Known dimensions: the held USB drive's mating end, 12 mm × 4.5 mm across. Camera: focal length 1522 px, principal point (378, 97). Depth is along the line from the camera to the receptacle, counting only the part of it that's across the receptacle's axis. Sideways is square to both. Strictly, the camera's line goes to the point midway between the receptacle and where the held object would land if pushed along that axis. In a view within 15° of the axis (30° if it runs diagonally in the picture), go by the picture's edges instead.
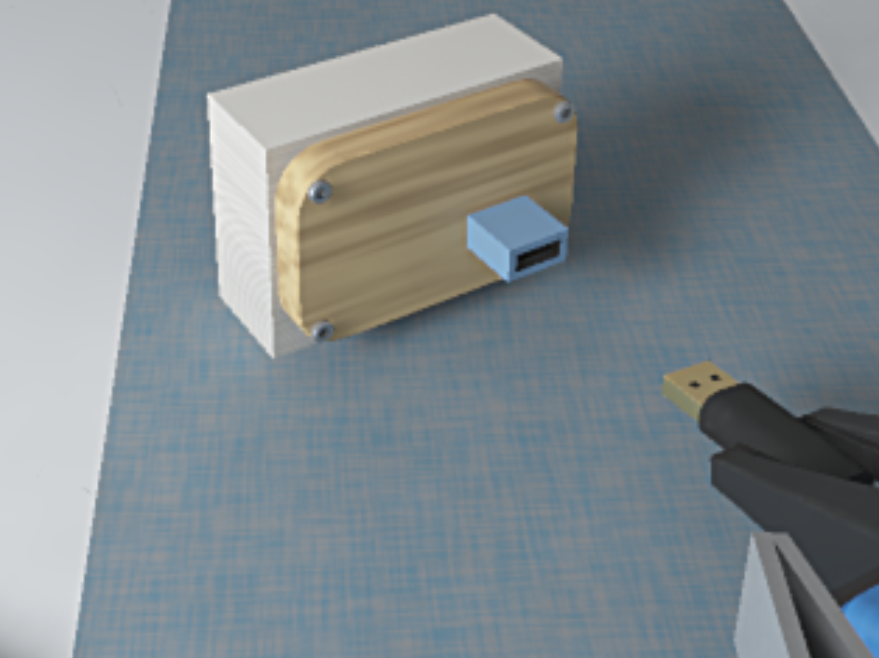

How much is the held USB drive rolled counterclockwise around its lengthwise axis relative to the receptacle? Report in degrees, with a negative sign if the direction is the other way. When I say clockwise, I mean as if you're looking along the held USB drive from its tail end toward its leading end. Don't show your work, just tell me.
-4
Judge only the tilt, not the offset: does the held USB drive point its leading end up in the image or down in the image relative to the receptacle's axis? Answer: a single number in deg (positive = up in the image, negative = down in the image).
-2
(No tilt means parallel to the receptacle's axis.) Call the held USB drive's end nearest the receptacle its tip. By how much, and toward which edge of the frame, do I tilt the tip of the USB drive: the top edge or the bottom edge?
2° toward the top edge
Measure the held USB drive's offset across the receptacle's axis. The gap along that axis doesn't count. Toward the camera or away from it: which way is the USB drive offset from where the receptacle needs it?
Away
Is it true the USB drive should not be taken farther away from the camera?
Yes
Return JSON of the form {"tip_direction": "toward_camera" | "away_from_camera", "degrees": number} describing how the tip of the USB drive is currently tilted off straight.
{"tip_direction": "away_from_camera", "degrees": 5}
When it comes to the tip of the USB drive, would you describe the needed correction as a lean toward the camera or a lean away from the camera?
Toward
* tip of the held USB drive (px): (684, 376)
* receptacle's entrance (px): (538, 255)
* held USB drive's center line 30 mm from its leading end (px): (790, 456)
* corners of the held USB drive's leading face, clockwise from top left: (662, 375), (708, 359), (706, 378), (660, 393)
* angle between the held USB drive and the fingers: 13°
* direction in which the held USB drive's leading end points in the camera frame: [-0.50, -0.35, 0.79]
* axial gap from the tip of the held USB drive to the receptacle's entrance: 45.9 mm
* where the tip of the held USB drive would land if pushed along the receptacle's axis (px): (547, 262)
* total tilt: 5°
